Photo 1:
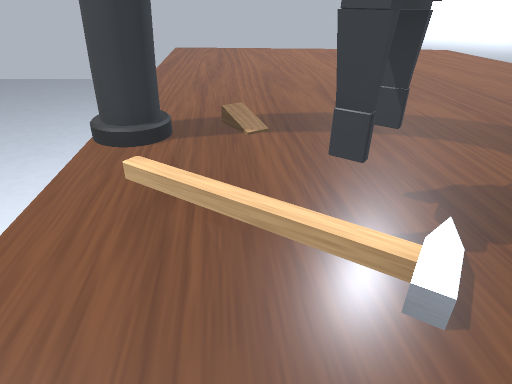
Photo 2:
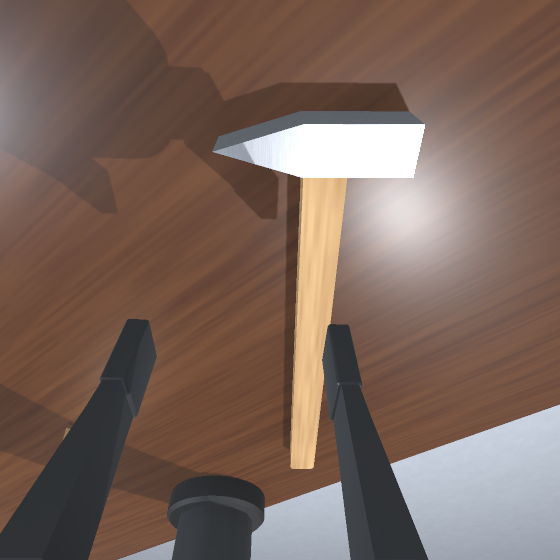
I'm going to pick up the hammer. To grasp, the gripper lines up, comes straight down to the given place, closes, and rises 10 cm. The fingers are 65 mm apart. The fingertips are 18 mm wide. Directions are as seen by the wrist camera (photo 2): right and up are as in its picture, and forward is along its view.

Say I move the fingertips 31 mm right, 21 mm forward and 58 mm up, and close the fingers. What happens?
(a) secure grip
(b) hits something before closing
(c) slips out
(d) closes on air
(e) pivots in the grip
a

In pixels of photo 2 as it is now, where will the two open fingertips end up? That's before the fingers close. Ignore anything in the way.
[241, 197] and [389, 202]

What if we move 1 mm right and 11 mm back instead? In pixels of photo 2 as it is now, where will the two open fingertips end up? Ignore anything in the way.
[144, 344] and [329, 348]

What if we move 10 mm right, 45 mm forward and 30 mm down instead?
[203, 385] and [332, 387]

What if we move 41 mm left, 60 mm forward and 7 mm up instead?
[115, 308] and [236, 312]
